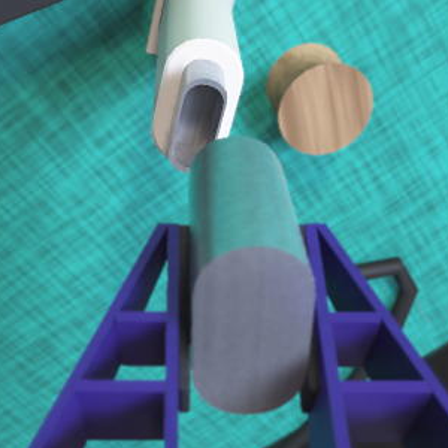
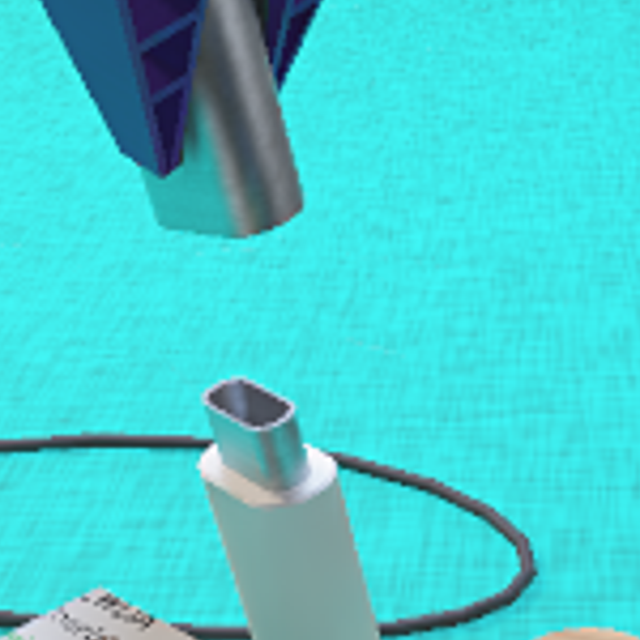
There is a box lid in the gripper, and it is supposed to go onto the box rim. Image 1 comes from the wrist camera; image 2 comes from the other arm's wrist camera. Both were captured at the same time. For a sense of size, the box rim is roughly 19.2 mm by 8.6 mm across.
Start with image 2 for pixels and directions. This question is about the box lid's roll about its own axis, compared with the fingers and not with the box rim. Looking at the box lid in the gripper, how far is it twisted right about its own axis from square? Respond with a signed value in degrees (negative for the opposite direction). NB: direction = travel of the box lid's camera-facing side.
0
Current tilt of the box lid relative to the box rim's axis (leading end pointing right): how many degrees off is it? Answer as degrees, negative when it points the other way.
1
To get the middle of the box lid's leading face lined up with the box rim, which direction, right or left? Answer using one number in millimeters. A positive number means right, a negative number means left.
-5.2
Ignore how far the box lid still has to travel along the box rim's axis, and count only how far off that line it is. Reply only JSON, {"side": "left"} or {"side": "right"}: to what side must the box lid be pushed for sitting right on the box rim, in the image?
{"side": "left"}
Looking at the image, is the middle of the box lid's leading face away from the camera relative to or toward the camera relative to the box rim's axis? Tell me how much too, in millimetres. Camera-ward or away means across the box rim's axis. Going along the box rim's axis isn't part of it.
away, 2.1 mm
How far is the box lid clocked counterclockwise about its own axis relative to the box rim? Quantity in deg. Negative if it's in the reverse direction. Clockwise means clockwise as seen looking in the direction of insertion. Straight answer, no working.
13
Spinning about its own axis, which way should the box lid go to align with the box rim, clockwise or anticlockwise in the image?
It should go clockwise.
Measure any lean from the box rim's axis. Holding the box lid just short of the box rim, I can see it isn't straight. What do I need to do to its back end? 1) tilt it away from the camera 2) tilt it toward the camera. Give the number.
2
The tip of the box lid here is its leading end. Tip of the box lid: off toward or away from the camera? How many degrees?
Toward, 2°
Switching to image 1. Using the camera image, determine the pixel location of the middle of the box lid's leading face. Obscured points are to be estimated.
[233, 210]
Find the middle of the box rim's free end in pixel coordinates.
[197, 127]
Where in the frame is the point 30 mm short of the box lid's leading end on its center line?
[248, 314]
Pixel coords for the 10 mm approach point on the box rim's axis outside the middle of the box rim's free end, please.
[198, 149]
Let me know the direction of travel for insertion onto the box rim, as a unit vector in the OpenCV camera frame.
[0.01, -0.57, 0.82]
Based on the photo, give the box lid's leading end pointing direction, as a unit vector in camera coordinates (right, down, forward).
[0.00, -0.54, 0.84]
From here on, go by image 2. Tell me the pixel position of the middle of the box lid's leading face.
[230, 211]
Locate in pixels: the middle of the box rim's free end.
[247, 403]
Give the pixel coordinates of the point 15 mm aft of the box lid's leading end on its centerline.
[201, 112]
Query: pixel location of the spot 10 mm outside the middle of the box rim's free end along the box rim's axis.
[231, 346]
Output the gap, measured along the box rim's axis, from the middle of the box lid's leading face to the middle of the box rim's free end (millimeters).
29.7 mm
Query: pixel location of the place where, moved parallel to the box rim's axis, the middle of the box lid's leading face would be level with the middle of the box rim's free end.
[278, 387]
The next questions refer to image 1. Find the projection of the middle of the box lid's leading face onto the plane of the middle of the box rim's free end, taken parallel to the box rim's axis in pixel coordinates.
[225, 136]
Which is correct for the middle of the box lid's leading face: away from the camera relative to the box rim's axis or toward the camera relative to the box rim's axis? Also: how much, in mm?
away, 2.2 mm
